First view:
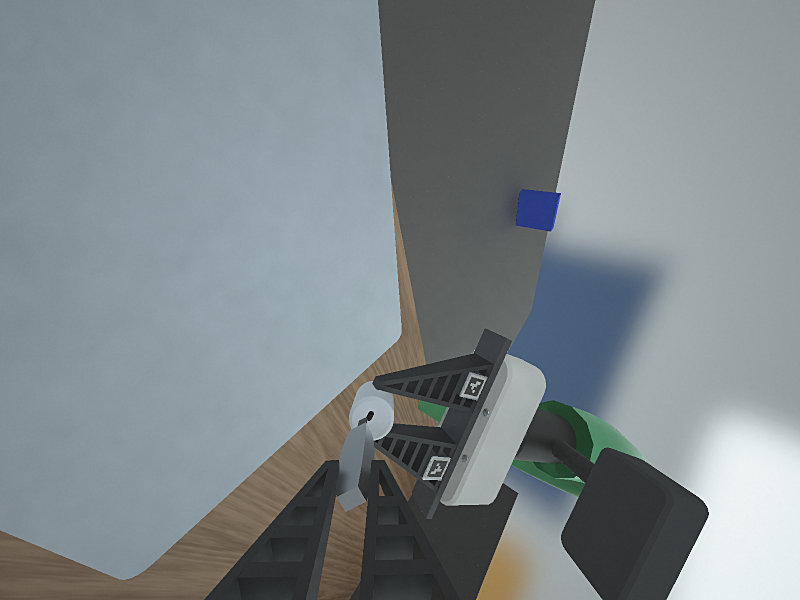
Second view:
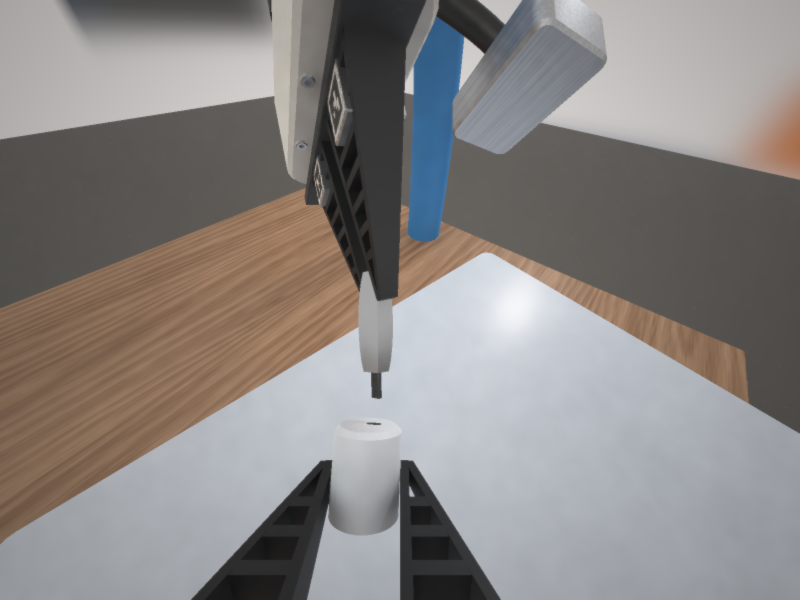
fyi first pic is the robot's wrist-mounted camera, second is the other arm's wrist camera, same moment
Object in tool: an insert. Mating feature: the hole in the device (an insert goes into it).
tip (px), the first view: (362, 420)
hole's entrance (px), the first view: (370, 415)
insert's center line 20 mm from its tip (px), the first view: (359, 445)
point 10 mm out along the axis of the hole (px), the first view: (368, 424)
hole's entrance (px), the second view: (373, 423)
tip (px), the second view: (376, 397)
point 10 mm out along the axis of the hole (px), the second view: (375, 395)
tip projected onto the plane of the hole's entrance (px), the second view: (375, 421)
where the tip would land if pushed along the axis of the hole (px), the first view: (364, 413)
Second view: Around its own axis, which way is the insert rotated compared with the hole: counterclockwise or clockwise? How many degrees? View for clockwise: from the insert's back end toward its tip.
35° clockwise
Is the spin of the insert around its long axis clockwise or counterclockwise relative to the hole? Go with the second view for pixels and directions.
clockwise
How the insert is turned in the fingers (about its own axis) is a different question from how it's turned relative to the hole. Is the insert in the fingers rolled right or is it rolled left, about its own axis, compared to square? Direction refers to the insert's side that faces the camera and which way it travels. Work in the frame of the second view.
right
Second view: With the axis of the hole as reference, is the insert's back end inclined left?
yes
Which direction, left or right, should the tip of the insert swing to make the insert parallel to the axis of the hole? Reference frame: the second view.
left
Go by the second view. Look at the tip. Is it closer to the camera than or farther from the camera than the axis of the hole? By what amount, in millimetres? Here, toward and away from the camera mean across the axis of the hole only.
3.2 mm farther
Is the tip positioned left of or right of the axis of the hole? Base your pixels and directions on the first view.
left
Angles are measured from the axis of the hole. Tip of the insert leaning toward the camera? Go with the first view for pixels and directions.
Yes
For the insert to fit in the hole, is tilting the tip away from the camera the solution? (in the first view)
Yes
